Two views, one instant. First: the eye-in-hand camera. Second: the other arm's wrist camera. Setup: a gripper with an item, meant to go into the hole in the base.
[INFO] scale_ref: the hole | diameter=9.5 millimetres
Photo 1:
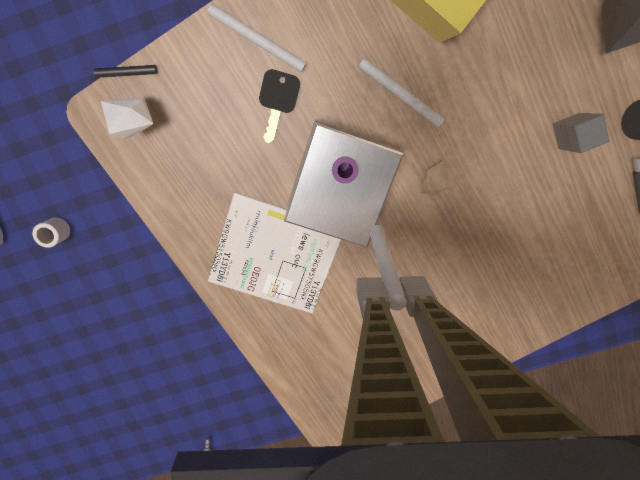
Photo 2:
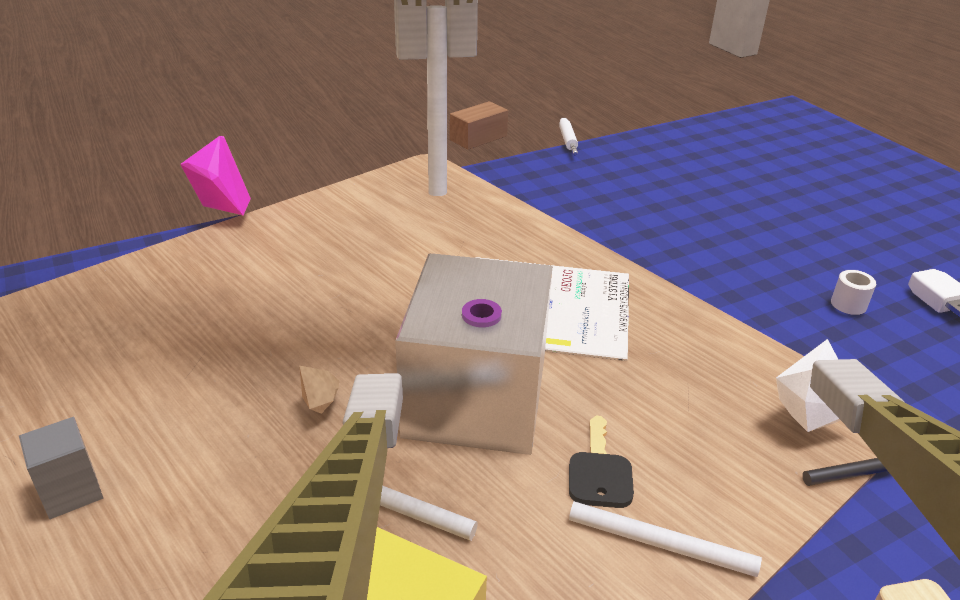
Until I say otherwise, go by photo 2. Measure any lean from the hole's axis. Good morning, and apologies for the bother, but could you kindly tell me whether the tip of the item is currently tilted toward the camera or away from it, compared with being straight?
Toward

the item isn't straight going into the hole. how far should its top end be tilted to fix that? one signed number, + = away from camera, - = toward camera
-8°

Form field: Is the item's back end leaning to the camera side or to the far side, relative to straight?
The back end leans 8° to the far side.

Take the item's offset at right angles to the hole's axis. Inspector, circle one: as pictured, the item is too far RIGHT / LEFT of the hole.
Left

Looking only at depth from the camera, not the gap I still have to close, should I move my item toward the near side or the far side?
Toward the near side.
